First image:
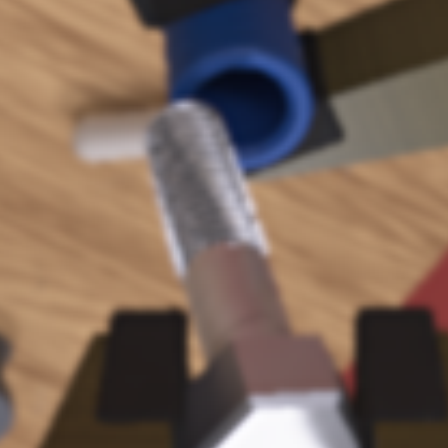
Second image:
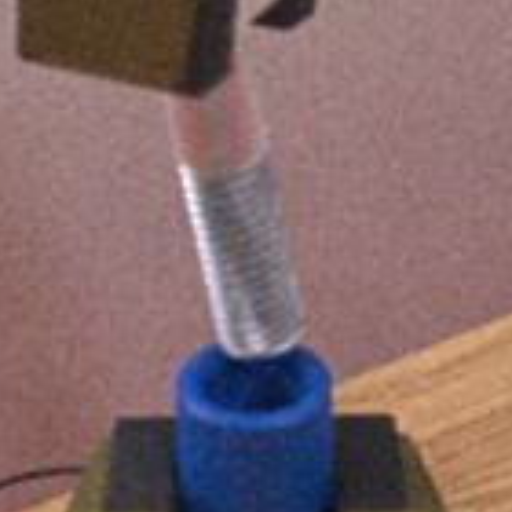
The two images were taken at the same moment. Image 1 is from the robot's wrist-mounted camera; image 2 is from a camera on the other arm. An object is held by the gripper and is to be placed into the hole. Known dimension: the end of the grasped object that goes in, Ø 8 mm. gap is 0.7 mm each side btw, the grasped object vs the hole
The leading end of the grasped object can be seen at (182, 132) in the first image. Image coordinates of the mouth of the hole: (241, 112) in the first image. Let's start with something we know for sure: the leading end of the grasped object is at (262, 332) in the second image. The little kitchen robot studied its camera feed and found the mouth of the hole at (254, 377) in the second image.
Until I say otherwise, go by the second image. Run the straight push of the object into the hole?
Not yet. Tilt the object's tail end 9 deg right and 5 deg away from the camera, pivoting on its leading end. Move the object 1 mm left and 6 mm toward the camera. Then guide it straight in.
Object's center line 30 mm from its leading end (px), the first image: (254, 363)
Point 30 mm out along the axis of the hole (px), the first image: (270, 311)
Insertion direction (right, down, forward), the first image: [-0.08, -0.44, 0.89]
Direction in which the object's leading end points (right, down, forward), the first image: [-0.23, -0.53, 0.82]
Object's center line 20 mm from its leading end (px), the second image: (222, 146)
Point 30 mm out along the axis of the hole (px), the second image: (250, 58)
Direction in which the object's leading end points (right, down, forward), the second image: [0.17, 0.86, 0.48]
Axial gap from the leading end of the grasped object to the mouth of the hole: 1 mm
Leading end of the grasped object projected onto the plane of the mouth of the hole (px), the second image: (262, 340)
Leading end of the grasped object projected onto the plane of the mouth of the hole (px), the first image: (181, 127)
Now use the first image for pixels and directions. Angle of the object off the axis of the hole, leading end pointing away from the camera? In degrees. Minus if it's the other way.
-8
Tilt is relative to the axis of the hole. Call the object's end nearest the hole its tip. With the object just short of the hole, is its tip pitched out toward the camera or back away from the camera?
Out toward the camera
